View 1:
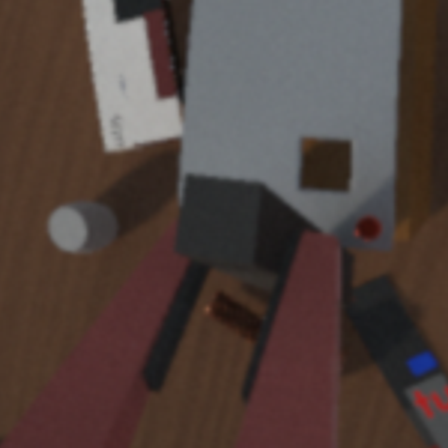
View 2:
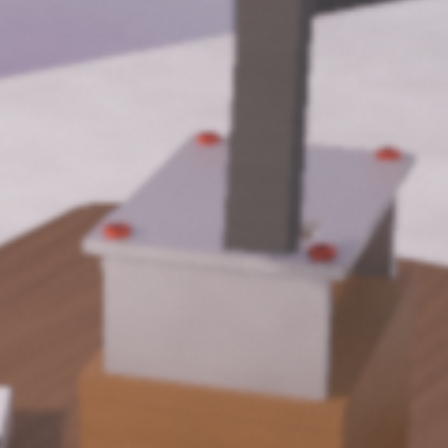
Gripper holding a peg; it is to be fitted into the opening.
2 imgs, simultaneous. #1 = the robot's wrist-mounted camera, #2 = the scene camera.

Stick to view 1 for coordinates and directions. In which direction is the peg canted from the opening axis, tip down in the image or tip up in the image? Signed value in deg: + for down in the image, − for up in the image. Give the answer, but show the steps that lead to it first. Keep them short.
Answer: Tip at (326, 278)
50 mm back along its center line: (266, 245)
If it were straight, that would be at (270, 321)
The difference has a component of 73.3 px up in the image
At about 5.3 px/mm, that's 73.3 / 5.3 = 13.8 mm
Its back end leans asin(13.8 / 50) = 16° that way, so its tip points down in the image
So: 16

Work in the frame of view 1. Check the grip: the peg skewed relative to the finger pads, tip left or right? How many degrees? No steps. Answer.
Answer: right, 1°

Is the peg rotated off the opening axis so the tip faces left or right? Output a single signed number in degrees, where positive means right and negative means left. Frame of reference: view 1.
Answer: 1

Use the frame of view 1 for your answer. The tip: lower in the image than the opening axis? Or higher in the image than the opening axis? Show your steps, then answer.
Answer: Tip at (326, 278), opening at (325, 165)
Gap along the axis ≈ 4.4 mm
Pushed straight in, it lands at (330, 276)
Its miss has a component of 110.6 px down in the image
Scale that way ≈ 3.99 px/mm
Offset = 110.6 / 3.99 = 27.7 mm
So: lower
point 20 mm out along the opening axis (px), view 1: (306, 167)
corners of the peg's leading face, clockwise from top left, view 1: (303, 250), (355, 255), (351, 307), (298, 301)
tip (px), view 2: (261, 251)
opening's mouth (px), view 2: (284, 227)
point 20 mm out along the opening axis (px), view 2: (286, 136)
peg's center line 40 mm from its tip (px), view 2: (273, 49)
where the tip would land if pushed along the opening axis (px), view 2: (261, 272)

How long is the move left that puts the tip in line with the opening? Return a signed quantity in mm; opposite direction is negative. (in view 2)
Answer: -4.5

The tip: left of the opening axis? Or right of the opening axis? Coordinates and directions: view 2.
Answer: left
